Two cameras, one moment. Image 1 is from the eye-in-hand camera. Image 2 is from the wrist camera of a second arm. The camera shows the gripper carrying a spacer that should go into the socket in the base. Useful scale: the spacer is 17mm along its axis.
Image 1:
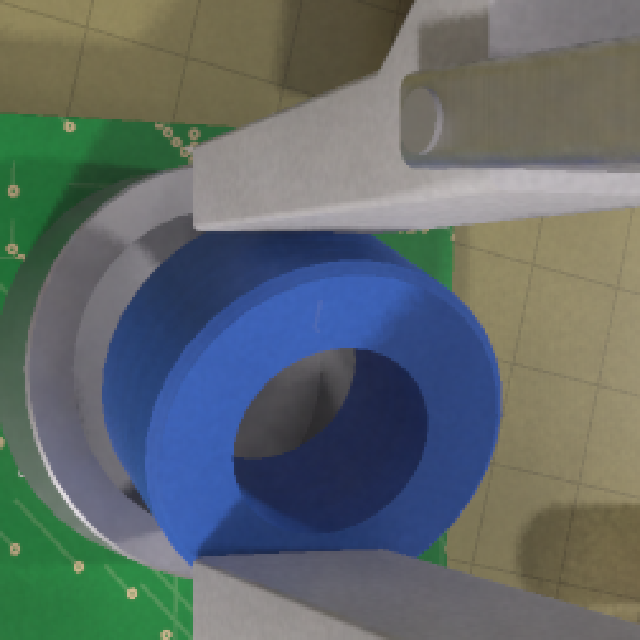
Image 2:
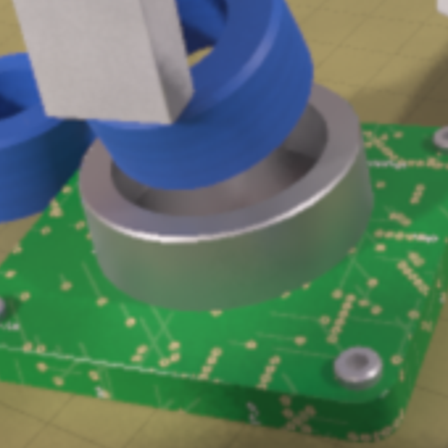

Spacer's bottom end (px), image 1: (267,374)
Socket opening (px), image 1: (226,371)
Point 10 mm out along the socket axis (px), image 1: (265,374)
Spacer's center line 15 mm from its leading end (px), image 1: (322,433)
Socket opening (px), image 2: (218,147)
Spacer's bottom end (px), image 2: (207,94)
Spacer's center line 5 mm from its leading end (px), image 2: (196,75)
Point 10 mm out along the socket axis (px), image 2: (208,96)
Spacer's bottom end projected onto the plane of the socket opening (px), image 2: (218,147)
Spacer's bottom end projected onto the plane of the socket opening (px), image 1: (226,371)
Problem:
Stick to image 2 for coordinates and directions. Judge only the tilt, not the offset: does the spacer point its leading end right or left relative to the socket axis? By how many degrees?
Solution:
Right, 13°
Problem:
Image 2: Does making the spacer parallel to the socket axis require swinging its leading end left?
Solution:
Yes
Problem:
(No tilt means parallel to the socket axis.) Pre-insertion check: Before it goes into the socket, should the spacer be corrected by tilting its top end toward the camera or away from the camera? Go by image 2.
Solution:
Its top end should be tilted 17° away from the camera.
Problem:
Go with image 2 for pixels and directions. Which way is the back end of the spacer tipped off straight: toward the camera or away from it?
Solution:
The back end is tipped toward the camera.
